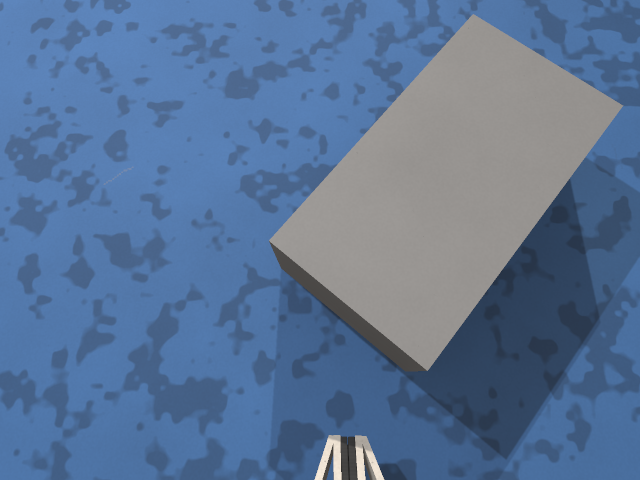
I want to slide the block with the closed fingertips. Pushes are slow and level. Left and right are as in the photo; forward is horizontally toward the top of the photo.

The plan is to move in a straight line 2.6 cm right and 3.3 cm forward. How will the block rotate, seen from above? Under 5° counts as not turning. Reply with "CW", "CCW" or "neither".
CCW
